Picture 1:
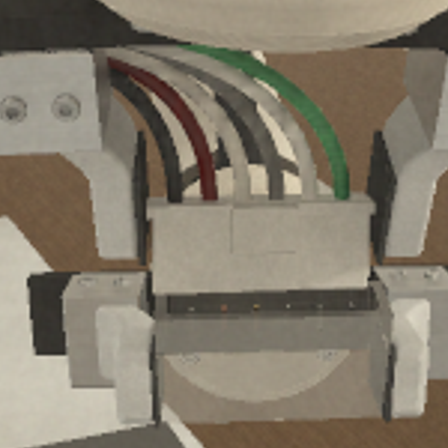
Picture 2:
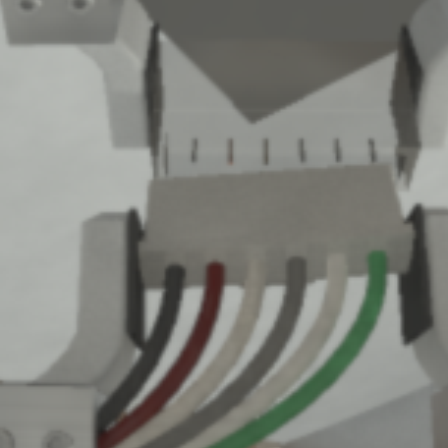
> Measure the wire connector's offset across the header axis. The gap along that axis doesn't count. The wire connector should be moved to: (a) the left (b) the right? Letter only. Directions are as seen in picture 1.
b

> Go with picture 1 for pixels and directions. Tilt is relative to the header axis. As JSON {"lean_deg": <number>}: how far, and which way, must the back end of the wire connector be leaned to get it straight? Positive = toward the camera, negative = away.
{"lean_deg": 12}
